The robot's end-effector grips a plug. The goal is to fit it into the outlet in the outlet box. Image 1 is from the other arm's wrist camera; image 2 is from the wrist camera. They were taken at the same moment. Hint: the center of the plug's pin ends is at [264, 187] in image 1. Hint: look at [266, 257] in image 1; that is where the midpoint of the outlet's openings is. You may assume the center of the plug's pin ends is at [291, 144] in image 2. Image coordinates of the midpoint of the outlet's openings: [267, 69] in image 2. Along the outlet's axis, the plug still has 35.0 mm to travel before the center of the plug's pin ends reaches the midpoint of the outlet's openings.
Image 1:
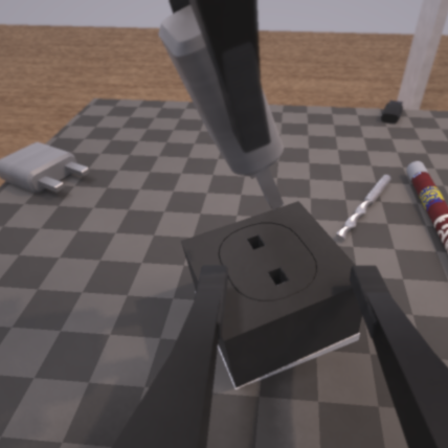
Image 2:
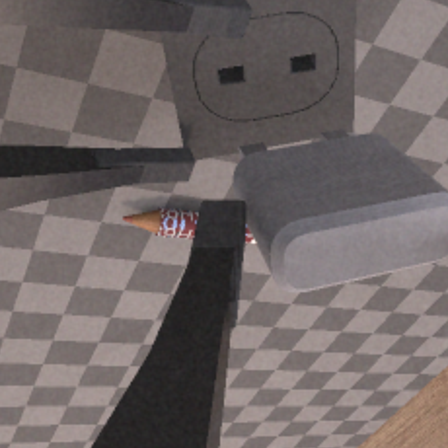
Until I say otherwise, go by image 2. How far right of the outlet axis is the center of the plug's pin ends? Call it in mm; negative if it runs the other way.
-1.0
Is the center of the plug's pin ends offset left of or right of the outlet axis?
left
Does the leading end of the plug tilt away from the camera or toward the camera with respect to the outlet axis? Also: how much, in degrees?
away, 14 deg
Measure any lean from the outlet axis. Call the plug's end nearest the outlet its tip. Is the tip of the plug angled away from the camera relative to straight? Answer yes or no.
yes
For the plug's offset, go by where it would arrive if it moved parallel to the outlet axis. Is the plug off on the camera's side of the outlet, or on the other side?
the other side
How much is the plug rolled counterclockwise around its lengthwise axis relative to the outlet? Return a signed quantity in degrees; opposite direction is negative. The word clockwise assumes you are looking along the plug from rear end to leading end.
-4
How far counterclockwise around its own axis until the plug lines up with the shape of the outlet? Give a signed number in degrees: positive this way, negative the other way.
4
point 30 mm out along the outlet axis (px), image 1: [261, 199]
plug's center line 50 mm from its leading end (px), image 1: [197, 37]
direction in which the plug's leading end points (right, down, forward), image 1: [0.35, 0.65, 0.68]
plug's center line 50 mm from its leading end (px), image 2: [365, 237]
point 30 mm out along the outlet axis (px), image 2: [289, 128]
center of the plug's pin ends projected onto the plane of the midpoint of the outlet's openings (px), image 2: [265, 73]
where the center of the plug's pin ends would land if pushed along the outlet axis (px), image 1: [269, 258]
